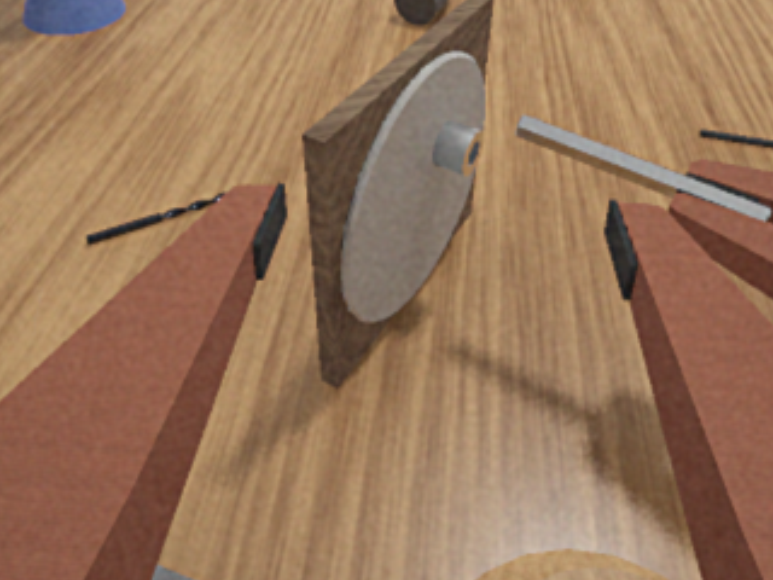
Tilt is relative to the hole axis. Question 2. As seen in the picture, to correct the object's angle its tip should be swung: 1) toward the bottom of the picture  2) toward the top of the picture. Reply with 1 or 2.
1
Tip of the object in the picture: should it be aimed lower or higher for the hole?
lower
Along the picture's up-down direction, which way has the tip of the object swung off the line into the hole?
Upward
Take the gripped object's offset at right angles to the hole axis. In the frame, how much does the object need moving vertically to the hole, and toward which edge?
10.3 mm, toward the bottom edge
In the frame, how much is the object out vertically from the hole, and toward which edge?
10.3 mm, toward the top edge
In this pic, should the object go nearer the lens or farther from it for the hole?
Farther
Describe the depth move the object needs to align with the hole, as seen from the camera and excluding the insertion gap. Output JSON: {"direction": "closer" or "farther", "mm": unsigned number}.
{"direction": "farther", "mm": 5.8}
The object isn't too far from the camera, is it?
No, it isn't.
